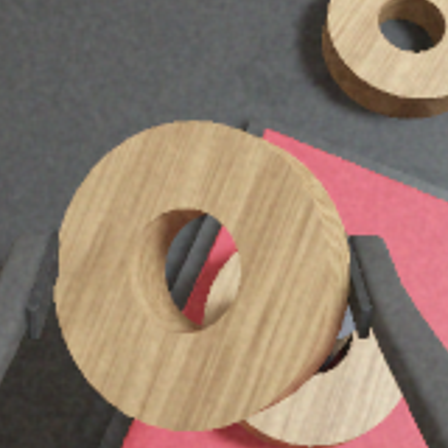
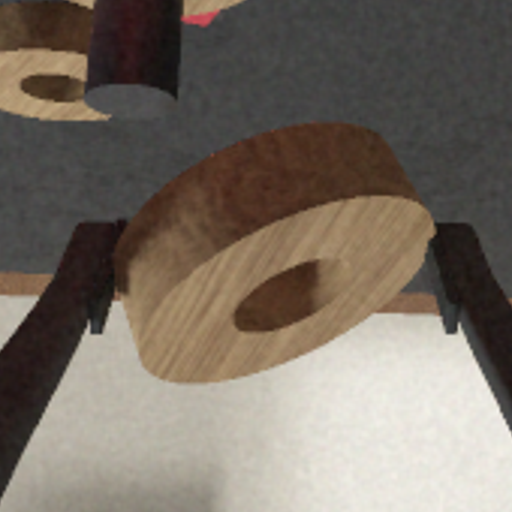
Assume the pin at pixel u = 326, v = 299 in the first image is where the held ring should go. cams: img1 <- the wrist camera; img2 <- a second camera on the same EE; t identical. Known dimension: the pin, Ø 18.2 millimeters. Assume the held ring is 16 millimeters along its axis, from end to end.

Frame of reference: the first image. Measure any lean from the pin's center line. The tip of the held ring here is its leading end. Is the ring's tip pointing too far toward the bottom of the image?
No
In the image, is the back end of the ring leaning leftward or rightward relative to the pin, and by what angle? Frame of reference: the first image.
Leftward, 23°
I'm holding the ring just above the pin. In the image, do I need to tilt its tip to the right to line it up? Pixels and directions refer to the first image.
No
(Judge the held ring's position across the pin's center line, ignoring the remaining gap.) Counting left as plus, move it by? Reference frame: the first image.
-26 mm
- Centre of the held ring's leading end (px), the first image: (216, 269)
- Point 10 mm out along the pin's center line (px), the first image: (332, 288)
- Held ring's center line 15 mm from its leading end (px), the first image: (186, 269)
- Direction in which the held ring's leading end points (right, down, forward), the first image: [0.36, 0.22, 0.91]
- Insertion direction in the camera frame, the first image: [-0.04, 0.48, 0.88]
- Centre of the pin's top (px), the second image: (130, 102)
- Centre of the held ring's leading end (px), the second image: (259, 221)
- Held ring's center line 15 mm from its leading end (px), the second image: (290, 290)
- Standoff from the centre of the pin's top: 24 mm
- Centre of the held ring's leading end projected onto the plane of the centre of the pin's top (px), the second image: (261, 104)
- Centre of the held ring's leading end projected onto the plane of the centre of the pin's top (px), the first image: (214, 297)
